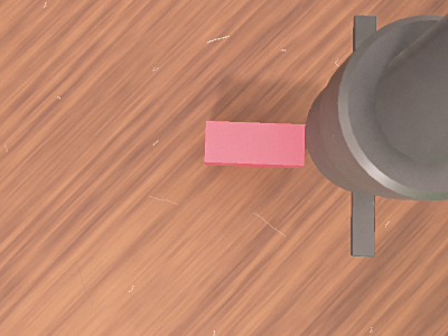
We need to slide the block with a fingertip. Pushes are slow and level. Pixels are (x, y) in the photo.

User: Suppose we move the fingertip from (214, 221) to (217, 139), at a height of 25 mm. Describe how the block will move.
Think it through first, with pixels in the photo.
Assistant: In the photo, it goes mostly up.
The center of mass is at (252, 145).
The push's line passes left of the center of mass.
Pushing up, left of the center of mass, turns it clockwise.
Answer: It slides, and turns clockwise by about 30° (seen from above).
